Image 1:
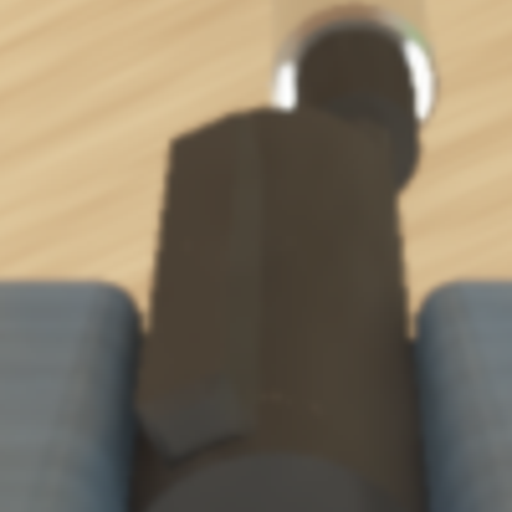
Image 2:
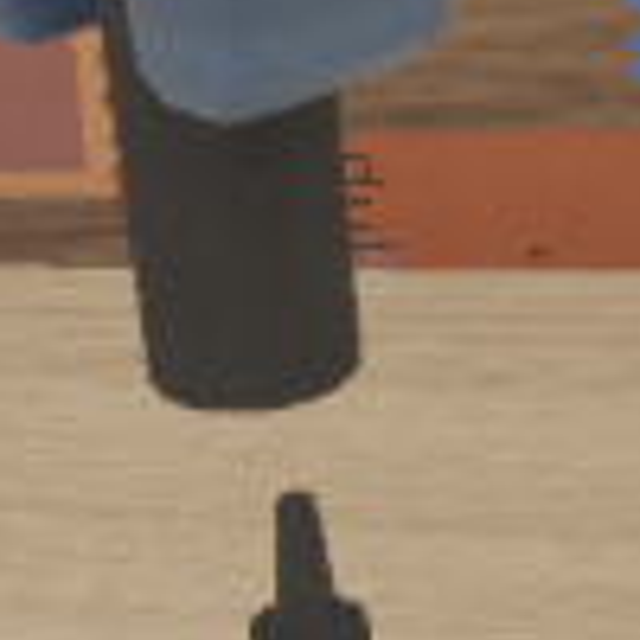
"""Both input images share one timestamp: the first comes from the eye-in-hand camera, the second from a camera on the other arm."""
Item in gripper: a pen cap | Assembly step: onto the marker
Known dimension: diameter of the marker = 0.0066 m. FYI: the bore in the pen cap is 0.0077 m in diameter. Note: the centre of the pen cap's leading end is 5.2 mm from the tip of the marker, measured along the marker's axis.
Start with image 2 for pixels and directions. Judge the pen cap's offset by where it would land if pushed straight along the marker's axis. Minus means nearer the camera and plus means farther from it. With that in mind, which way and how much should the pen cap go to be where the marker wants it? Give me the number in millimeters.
-4 mm
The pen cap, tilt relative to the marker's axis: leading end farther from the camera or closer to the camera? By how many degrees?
0°
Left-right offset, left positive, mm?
1 mm
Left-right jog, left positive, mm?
-1 mm
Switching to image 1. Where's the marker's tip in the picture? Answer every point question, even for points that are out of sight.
[364, 197]
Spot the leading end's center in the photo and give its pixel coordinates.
[281, 214]
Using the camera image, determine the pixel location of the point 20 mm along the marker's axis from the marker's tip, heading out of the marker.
[378, 369]
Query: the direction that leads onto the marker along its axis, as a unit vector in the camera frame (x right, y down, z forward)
[0.00, -0.36, 0.93]
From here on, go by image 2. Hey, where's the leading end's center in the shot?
[255, 371]
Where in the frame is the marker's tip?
[295, 499]
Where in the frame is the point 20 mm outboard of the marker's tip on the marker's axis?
[252, 94]
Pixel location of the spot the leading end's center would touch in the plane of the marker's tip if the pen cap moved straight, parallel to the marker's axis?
[267, 470]
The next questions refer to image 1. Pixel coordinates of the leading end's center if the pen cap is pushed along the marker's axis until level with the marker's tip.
[281, 175]
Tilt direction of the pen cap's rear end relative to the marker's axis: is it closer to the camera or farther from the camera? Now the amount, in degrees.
0°
